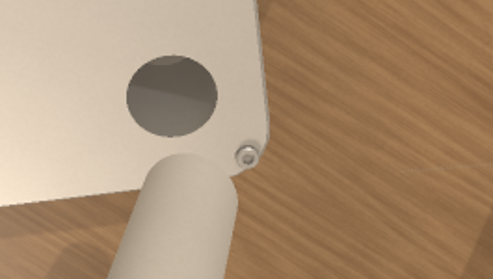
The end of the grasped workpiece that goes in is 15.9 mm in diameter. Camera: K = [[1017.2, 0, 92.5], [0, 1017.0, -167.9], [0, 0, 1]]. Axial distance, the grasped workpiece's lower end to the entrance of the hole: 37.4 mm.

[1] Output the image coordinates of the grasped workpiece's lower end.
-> (189, 197)

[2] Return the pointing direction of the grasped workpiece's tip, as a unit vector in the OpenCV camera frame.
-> [0.24, -0.17, 0.96]

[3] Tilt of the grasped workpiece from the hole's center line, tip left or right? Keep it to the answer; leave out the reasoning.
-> right

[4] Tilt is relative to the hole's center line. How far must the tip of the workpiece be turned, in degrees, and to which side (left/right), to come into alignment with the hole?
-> 13 degrees, left

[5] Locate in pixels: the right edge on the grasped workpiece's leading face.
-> (237, 196)

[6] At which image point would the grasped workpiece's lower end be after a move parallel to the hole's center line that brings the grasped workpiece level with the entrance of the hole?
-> (172, 85)

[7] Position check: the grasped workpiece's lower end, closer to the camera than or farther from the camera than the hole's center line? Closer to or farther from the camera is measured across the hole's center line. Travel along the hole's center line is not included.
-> closer

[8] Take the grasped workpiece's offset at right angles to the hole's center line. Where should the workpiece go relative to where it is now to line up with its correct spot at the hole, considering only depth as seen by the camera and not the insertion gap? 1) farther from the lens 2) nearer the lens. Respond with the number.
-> 1

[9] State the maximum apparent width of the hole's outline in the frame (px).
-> 91 px

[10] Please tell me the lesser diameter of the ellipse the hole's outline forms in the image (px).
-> 81 px

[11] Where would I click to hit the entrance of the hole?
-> (171, 96)

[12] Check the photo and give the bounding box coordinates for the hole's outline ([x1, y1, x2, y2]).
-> [126, 55, 217, 137]

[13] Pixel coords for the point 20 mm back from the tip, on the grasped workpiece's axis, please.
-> (169, 267)

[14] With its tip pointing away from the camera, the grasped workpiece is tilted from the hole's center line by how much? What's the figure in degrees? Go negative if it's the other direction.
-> 7

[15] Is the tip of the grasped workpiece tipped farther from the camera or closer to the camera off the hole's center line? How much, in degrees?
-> farther, 7°

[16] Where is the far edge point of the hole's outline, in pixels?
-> (177, 136)
